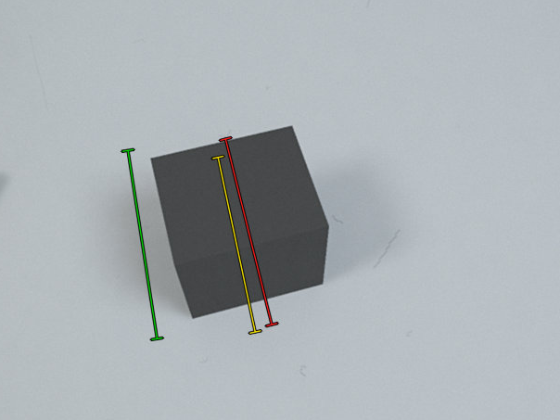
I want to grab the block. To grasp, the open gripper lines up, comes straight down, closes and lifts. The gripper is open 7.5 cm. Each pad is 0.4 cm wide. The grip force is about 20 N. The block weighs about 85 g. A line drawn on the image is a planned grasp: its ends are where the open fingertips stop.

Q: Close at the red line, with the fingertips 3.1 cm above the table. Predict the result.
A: It's held firmly, and lifts cleanly.
